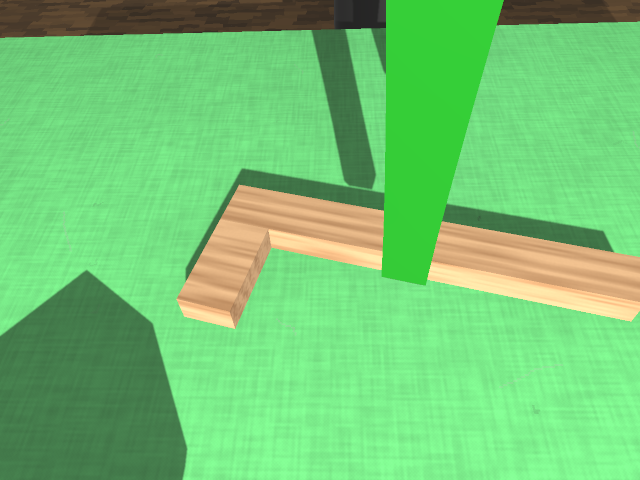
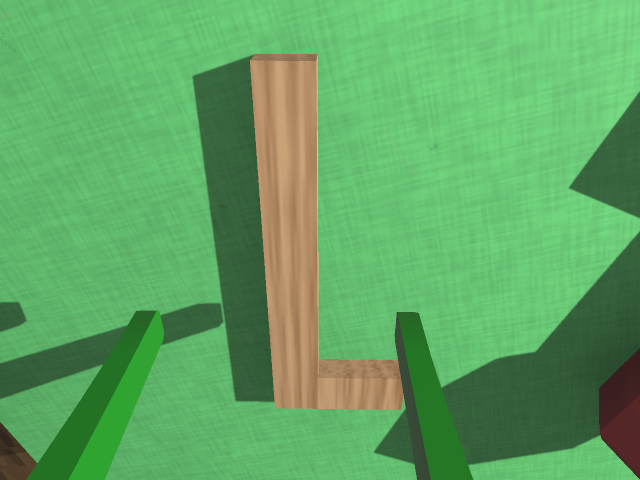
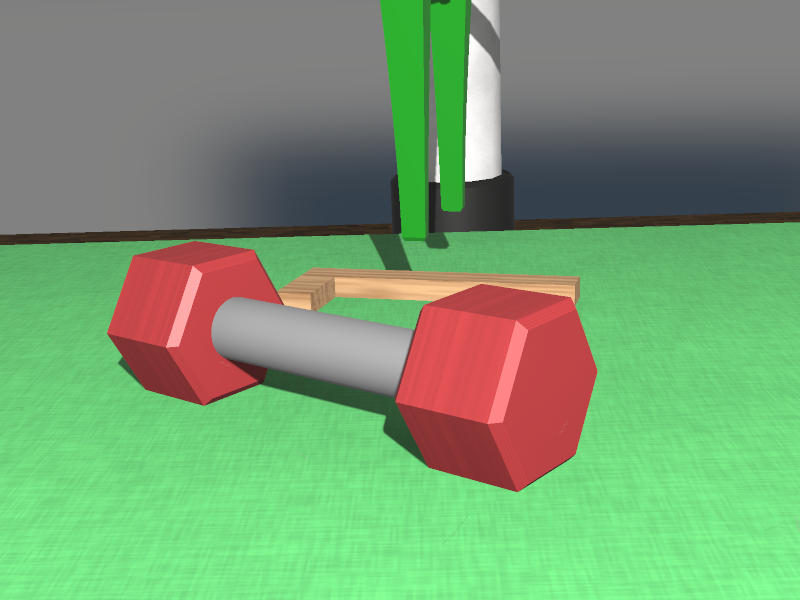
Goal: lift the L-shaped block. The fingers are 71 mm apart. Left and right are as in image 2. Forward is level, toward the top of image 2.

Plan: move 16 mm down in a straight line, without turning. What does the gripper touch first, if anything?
Nothing
